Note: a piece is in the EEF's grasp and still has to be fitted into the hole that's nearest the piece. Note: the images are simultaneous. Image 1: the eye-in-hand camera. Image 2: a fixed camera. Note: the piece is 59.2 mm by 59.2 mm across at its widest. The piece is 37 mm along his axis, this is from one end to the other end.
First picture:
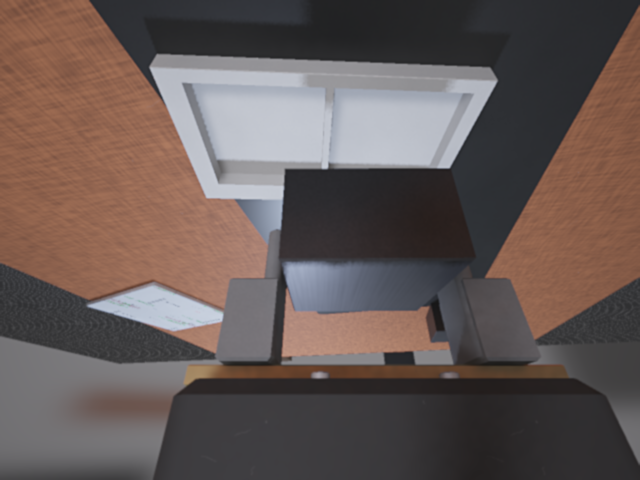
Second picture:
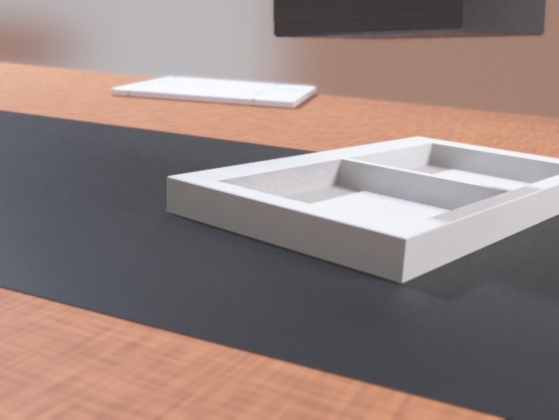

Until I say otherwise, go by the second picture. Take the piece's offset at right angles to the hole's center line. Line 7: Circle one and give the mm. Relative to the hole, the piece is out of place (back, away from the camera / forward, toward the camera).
Back, away from the camera, 16.5 mm

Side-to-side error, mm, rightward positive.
9.7 mm

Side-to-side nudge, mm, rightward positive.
-9.7 mm

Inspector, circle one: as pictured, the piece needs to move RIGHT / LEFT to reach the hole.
Left

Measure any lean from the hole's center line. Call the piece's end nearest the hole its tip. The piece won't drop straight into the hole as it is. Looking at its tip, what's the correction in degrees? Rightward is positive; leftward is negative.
-4°

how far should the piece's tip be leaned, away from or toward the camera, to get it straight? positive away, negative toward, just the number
+2°

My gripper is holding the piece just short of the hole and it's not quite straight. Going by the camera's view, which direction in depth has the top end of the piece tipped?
Away from the camera
